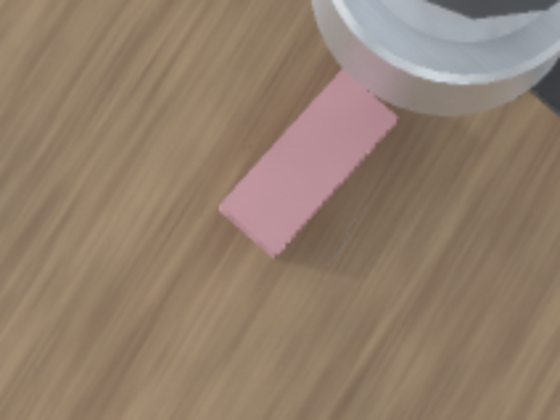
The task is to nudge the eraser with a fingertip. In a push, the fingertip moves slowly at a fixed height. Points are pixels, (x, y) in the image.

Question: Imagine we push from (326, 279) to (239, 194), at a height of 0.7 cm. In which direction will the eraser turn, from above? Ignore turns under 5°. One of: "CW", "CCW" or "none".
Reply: CW
